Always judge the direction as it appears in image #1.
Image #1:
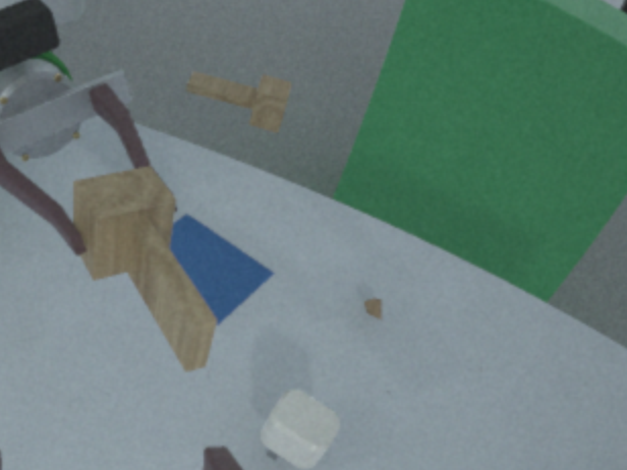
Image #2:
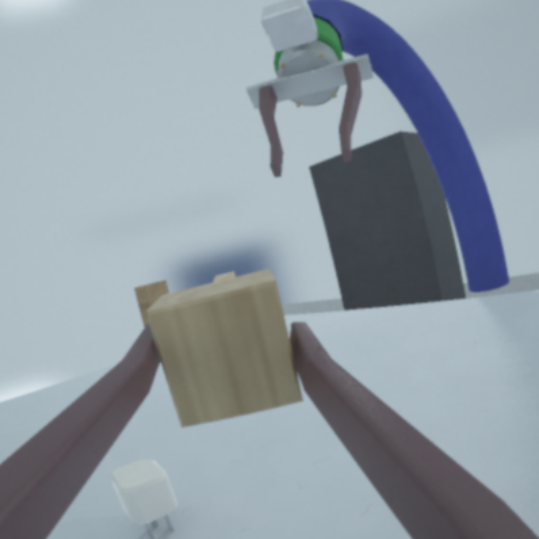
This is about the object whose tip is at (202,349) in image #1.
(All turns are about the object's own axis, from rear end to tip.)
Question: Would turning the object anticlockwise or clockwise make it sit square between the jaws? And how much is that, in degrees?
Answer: Anticlockwise, 14°
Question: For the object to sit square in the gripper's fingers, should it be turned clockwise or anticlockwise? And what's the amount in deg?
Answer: Anticlockwise, 14°
